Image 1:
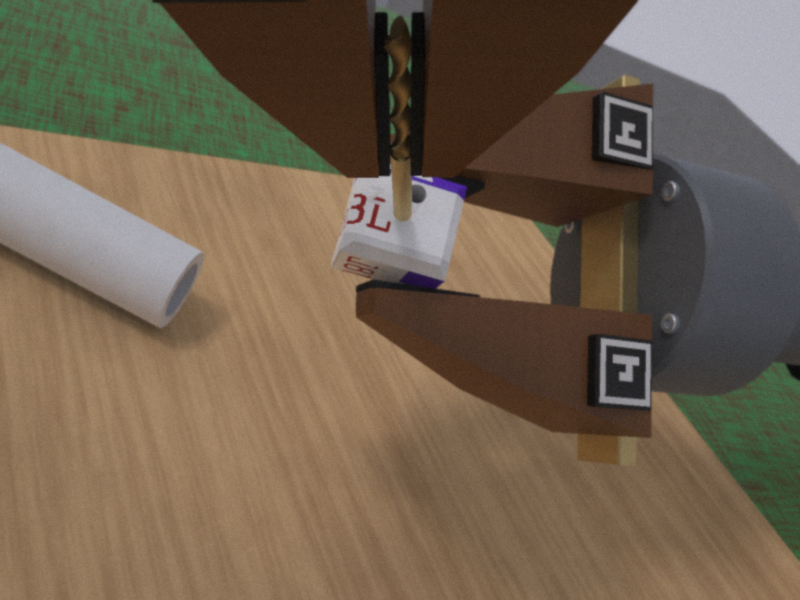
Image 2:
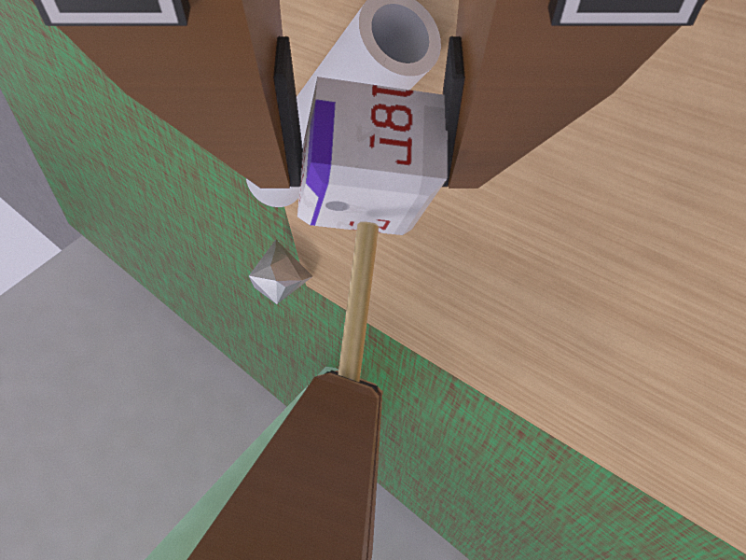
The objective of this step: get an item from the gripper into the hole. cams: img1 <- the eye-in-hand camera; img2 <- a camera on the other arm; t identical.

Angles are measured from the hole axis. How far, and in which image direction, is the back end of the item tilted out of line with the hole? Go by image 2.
4° to the left
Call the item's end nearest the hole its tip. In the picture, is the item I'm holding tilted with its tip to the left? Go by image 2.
No
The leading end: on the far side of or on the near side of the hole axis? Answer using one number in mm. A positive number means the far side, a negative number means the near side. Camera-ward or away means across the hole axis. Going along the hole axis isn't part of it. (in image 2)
+3.1
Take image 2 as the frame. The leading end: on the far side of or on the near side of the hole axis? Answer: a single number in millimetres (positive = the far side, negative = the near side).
+3.1
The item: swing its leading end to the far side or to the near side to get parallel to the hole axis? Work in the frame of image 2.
far side
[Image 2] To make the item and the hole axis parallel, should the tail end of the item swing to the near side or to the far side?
near side
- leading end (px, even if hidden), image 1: [402, 213]
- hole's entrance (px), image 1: [416, 193]
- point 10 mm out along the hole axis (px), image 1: [427, 178]
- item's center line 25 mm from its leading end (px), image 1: [401, 161]
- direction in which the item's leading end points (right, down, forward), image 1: [0.02, 0.28, 0.96]
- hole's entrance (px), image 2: [337, 206]
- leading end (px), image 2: [368, 223]
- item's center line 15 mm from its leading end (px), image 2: [358, 303]
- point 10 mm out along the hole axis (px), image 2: [334, 258]
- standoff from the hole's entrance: 1.8 mm
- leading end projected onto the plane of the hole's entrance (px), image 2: [368, 214]
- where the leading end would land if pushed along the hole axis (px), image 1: [401, 216]
